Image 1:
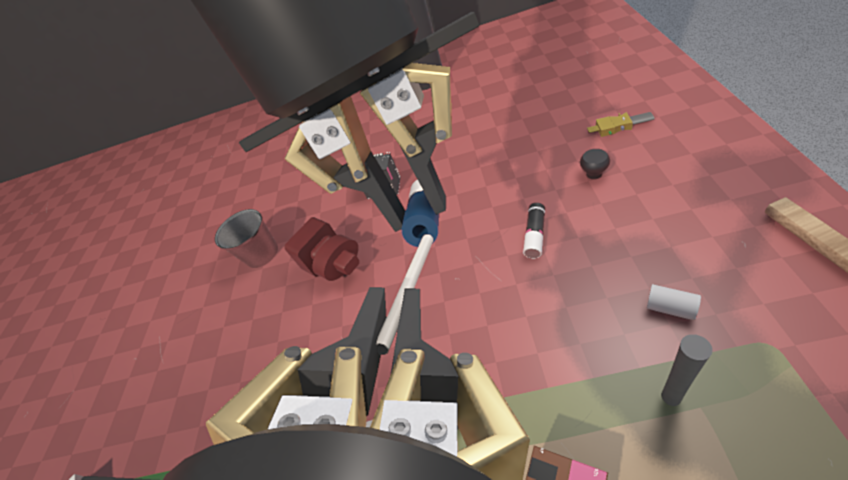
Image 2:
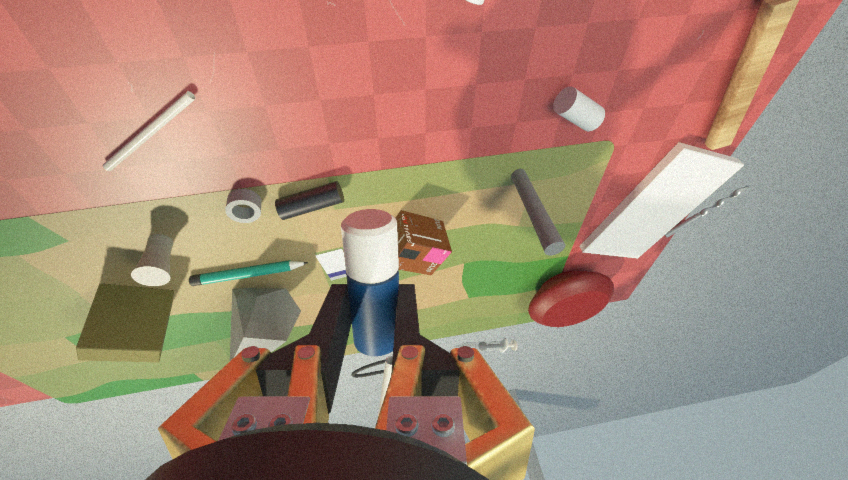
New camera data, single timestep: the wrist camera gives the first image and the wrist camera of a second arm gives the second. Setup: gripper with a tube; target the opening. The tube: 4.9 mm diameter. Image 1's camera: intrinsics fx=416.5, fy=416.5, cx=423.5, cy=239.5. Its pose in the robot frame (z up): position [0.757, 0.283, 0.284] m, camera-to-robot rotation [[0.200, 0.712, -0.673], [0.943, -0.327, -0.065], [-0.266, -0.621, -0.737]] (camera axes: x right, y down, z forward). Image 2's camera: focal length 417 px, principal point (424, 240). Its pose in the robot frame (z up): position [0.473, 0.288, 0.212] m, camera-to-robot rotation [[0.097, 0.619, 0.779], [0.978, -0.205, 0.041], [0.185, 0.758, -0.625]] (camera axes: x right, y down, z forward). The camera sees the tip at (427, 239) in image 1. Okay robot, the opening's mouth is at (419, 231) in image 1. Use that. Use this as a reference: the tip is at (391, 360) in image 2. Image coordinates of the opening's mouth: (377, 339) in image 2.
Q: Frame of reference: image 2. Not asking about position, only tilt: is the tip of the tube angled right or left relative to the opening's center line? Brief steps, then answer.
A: Tip at (391, 360)
10 mm back along its center line: (389, 379)
If it were straight, that would be at (392, 378)
The difference has a component of 3.7 px left
At about 2.48 px/mm, that's 3.7 / 2.48 = 1.5 mm
Its rear end leans asin(1.5 / 10) = 9° that way, so its tip points right
Final answer: right
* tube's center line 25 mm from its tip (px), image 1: (415, 269)
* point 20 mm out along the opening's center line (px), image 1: (416, 252)
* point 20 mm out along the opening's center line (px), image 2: (380, 376)
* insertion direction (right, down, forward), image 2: [0.00, -0.87, -0.49]
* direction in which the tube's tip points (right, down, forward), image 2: [0.14, -0.89, -0.43]
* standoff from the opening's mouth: 11.3 mm
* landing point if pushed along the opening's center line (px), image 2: (390, 338)
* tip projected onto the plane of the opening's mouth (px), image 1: (429, 228)
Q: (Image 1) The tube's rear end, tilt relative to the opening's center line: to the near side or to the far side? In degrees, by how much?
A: far side, 2 degrees
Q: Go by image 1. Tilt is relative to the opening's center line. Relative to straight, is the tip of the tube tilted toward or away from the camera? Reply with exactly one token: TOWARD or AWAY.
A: TOWARD
